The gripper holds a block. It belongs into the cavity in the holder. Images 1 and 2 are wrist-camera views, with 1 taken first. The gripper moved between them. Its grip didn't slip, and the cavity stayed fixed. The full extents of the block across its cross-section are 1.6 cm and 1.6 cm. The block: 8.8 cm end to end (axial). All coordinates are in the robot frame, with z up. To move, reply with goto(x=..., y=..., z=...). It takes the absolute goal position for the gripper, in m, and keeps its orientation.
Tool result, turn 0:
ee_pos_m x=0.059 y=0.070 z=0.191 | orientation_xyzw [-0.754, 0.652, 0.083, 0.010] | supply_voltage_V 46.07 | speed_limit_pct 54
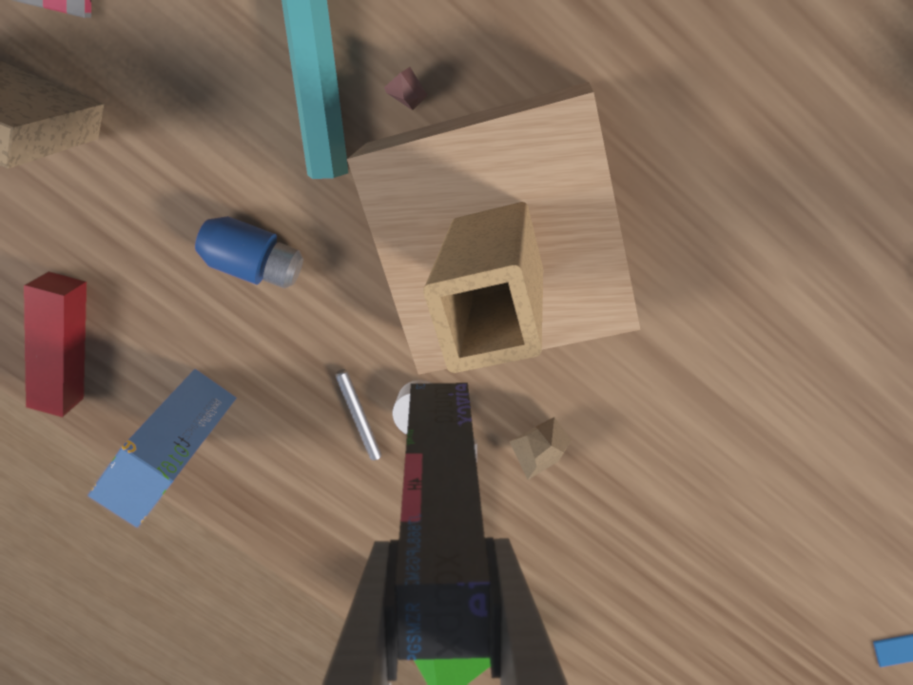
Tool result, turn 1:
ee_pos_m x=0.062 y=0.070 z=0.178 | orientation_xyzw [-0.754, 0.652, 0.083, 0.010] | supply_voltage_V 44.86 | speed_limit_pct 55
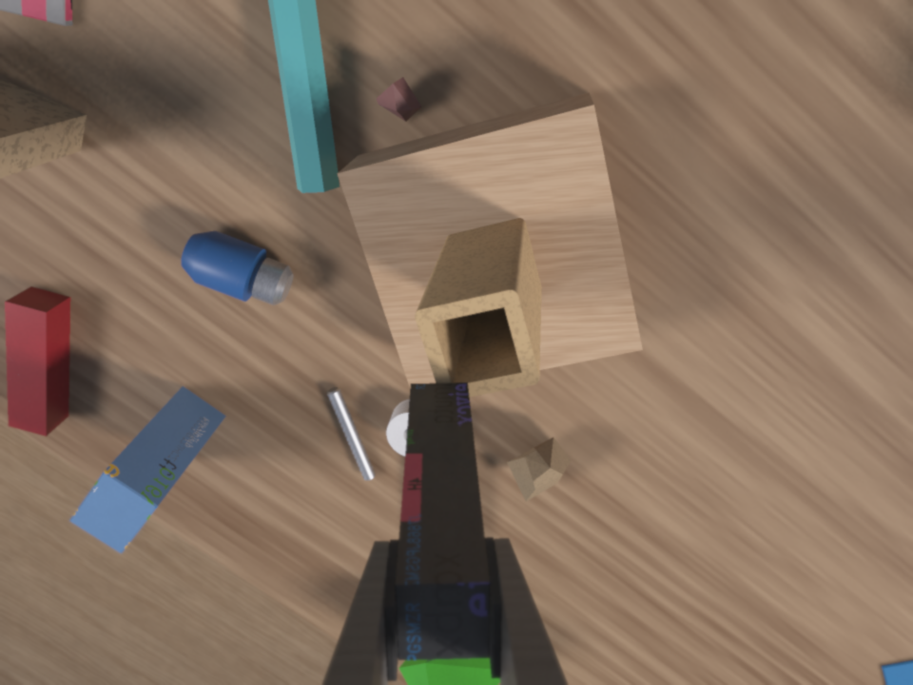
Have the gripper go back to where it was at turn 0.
goto(x=0.059, y=0.070, z=0.191)
